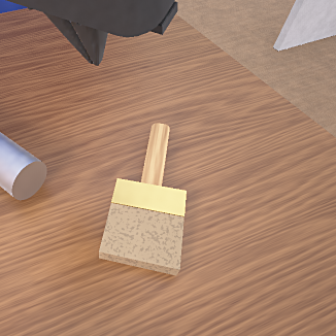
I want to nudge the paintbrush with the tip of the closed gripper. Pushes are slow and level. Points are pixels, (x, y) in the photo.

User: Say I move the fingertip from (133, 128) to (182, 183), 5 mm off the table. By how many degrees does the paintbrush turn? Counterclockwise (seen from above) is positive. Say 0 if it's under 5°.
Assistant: -35
